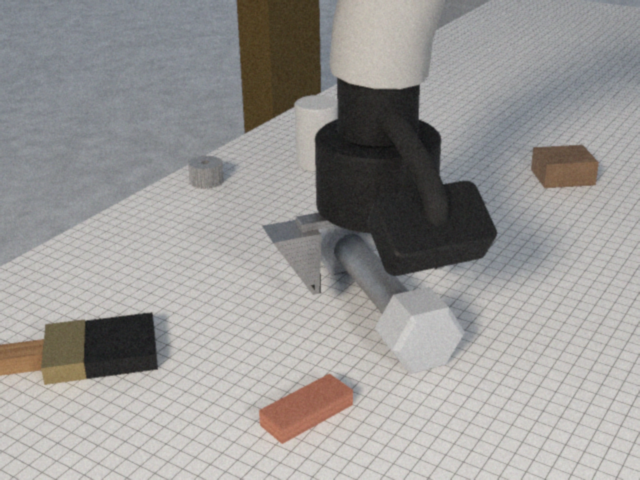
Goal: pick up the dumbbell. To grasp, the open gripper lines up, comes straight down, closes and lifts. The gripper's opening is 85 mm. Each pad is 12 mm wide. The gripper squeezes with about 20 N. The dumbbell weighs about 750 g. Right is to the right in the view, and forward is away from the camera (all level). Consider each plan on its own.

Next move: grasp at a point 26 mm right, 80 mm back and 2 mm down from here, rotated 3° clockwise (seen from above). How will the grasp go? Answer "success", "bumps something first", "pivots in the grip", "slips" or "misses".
slips

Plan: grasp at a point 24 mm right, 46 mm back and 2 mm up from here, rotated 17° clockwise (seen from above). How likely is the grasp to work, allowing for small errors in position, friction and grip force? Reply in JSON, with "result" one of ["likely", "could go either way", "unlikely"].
{"result": "unlikely"}

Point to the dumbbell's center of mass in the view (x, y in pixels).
[376, 280]

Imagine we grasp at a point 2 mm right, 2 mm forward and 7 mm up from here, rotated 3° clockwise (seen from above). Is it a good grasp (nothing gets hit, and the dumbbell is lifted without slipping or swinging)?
No

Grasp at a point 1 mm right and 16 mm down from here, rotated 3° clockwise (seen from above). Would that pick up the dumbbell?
Yes.

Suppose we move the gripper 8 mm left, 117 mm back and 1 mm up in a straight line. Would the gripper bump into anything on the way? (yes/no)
yes

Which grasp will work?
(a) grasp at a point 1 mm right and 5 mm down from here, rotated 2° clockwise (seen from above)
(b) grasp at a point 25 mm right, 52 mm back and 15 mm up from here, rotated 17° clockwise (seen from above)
(a)

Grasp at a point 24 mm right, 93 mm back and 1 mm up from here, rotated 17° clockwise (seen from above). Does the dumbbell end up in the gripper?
No

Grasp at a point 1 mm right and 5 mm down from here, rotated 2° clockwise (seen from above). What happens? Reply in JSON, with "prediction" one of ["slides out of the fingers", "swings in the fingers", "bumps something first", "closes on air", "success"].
{"prediction": "success"}

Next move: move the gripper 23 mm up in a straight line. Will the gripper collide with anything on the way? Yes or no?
No

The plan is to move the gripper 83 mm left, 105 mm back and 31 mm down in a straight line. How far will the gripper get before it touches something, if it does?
About 36 mm
